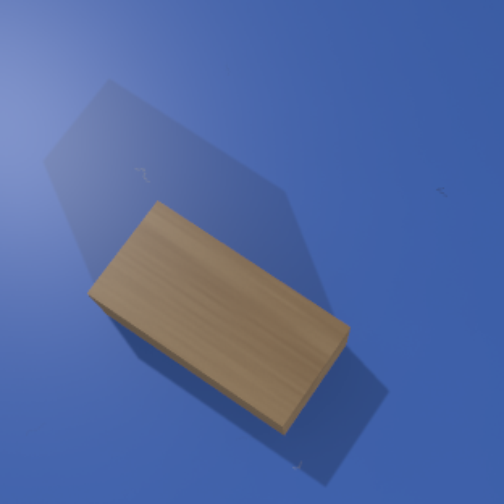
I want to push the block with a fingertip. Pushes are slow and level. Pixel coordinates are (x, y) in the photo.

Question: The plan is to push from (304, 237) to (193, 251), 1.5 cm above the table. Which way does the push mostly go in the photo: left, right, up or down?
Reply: left

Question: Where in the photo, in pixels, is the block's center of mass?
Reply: (222, 320)

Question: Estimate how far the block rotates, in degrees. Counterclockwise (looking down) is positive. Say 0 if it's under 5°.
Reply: 18
